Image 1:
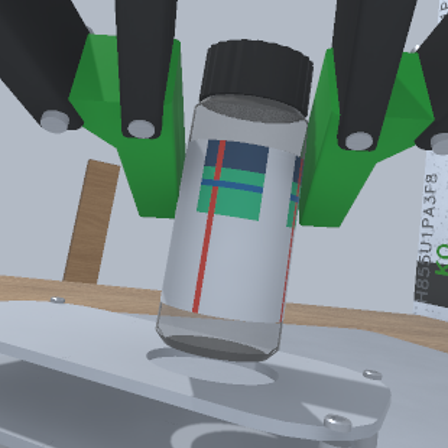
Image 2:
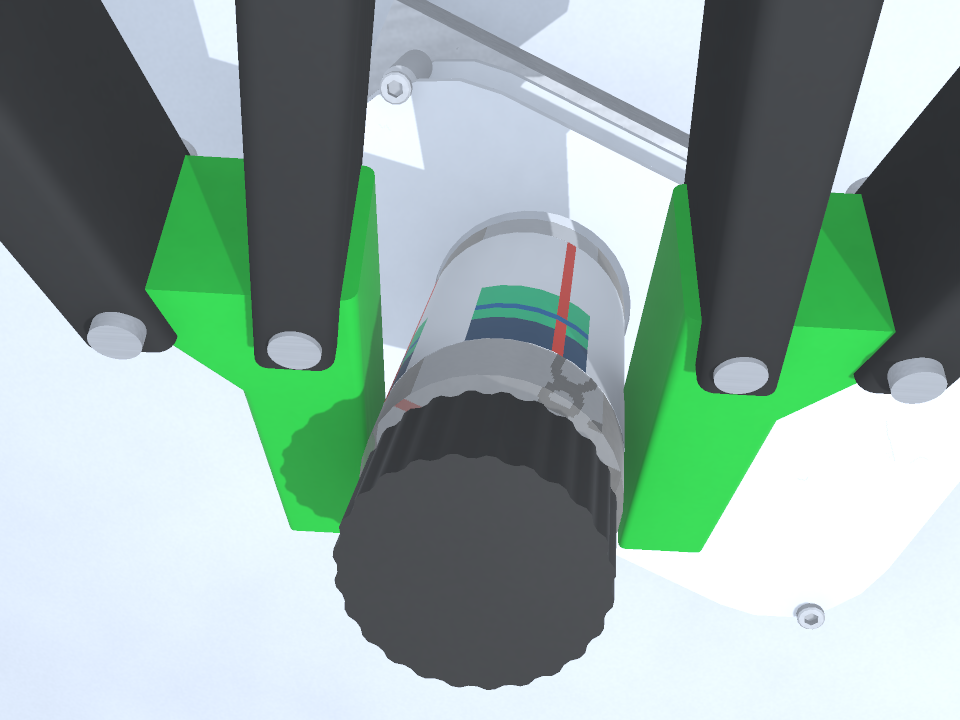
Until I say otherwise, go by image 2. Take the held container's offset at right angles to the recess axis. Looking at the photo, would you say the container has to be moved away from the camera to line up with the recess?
Yes
